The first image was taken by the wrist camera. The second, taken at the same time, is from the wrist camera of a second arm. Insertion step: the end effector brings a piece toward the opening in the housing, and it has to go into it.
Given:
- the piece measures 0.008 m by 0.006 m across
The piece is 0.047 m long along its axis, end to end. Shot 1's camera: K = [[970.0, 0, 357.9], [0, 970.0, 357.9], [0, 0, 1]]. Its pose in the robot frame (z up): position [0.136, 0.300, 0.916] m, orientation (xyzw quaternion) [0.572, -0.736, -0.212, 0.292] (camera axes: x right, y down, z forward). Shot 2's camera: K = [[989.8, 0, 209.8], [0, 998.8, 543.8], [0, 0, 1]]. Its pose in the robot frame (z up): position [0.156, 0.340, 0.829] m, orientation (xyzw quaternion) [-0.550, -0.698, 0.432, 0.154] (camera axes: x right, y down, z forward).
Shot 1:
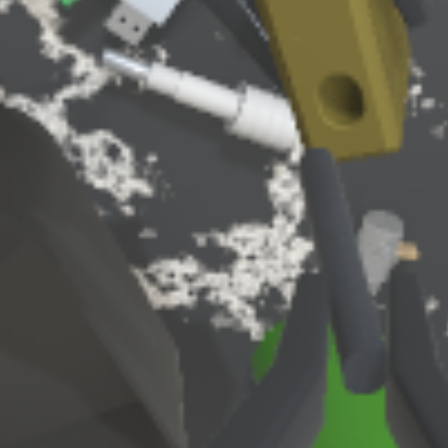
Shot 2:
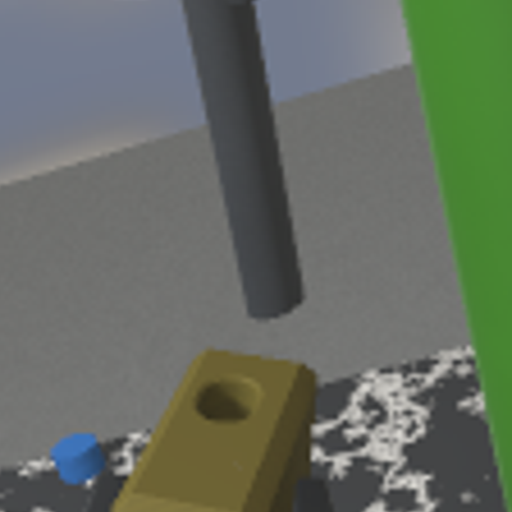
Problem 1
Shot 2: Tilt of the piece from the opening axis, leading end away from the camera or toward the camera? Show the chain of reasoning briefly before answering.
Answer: If it were straight, the piece would be seen about 60° from end-on
It's seen about 68° from end-on
Its rear end leans 68 - 60 = 8° away from the camera, so its leading end points toward the camera
Final answer: toward
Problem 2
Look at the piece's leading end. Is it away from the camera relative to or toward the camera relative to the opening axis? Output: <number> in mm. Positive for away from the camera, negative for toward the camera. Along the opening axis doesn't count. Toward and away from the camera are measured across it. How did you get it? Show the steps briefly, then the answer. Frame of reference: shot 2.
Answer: Shot 2: leading end at [276, 304], opening at [228, 398]
Shot 1: leading end at [316, 168], opening at [340, 102]
Let g be the gap along the axis, d the offset away from shot 2's camera, and s the offset to the right in shot 2
s ≈ 5.5 mm
In shot 2 it looks 10.9 mm out along the axis: 0.82 g + 0.57 d - 0.02 s = 10.9
In shot 1 it looks -1.6 mm across the axis (right is positive): 0.63 d - 0.78 s = -1.6
Solving: g = 10.5 mm, d = 4.3 mm
Final answer: 4.3
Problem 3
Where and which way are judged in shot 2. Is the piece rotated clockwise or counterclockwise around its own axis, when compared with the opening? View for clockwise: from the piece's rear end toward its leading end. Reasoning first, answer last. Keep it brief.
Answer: Across its leading end, its midline runs from [254, 304] to [298, 305]
Matched to the opening, that would run from [252, 307] to [300, 302]
So it's rolled about 15° clockwise
Final answer: clockwise
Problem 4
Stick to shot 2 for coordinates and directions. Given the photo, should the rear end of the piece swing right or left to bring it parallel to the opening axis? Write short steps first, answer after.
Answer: Leading end at [276, 304]
30 mm back along its center line: [223, 27]
If it were straight, that would be at [288, 29]
The difference has a component of 65.5 px left
At about 10.01 px/mm, that's 65.5 / 10.01 = 6.5 mm
Its rear end leans asin(6.5 / 30) = 13° that way, so its leading end points right
Final answer: right
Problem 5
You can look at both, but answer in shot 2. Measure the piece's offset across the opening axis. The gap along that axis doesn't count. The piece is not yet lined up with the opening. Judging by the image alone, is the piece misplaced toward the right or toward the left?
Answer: Toward the right
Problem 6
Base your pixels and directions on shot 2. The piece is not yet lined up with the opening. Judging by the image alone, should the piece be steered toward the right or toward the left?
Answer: Toward the left
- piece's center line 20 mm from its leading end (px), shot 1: [334, 243]
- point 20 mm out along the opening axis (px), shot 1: [327, 168]
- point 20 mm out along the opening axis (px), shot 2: [229, 245]
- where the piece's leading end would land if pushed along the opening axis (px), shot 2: [273, 379]
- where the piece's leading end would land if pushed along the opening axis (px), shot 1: [323, 135]
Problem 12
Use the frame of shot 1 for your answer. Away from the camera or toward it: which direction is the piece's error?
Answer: Away from the camera.
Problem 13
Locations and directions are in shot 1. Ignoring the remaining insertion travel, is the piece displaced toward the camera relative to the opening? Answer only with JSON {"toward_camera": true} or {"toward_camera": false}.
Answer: {"toward_camera": false}
